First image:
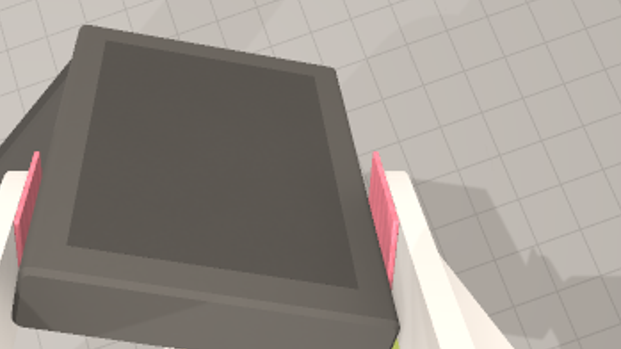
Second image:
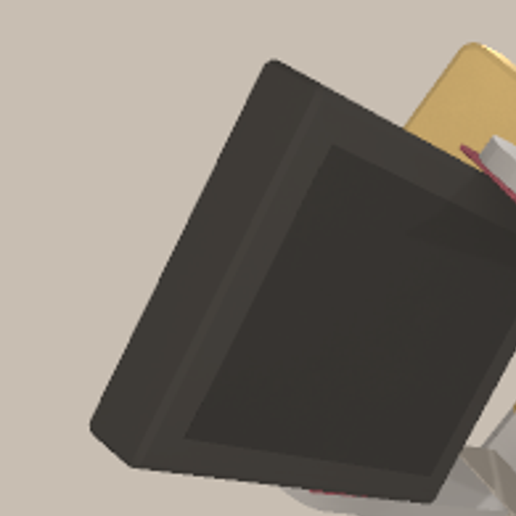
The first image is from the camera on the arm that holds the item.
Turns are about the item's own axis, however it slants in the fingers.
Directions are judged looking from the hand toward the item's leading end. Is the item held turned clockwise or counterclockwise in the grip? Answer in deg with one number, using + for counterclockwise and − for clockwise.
-12
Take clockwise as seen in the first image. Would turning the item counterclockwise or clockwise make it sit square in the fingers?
counterclockwise
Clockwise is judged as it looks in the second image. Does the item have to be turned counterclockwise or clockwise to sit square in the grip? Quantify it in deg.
clockwise, 12°
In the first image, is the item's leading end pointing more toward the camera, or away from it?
away
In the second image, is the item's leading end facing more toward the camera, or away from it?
toward
